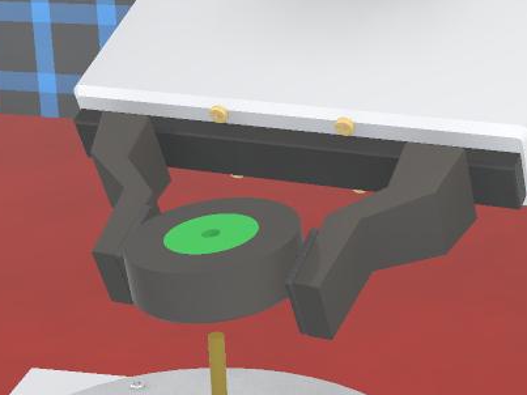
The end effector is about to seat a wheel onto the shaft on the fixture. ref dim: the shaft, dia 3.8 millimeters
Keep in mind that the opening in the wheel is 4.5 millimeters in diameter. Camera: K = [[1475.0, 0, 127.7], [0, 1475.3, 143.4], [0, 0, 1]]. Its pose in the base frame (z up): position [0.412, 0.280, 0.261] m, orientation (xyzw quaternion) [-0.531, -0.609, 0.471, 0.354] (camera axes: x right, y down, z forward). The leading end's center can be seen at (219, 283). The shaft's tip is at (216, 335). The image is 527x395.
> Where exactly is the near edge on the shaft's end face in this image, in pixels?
(216, 338)
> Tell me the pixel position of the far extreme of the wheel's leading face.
(217, 247)
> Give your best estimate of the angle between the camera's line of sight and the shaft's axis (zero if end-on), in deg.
65 degrees
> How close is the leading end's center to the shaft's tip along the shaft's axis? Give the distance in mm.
13.9 mm
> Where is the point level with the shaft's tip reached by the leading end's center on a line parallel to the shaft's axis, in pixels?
(222, 338)
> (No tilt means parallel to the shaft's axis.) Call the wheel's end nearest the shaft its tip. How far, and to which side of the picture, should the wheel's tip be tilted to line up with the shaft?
6° to the left
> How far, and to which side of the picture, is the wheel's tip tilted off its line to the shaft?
6° to the right
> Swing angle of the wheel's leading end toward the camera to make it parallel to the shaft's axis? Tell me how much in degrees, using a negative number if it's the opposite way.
2
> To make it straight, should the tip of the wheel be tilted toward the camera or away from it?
The tip should be tilted 2° toward the camera.
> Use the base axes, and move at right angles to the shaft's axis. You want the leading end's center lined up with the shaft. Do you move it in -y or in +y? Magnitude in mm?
-y, 1.8 mm
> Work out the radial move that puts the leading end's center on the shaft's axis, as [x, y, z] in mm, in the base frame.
[-1.4, -1.8, 0.0]
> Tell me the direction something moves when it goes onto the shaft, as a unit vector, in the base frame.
[0.00, 0.00, -1.00]
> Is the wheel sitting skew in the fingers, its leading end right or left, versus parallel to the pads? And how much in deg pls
Right, 5 degrees
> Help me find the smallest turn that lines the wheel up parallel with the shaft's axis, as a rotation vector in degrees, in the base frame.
[-6, -3, 0]
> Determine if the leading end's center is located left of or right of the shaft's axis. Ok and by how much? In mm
Right, 1.6 mm
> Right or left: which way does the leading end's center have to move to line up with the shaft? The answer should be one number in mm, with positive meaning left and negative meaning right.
1.6
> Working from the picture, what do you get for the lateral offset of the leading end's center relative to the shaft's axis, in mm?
2.3 mm
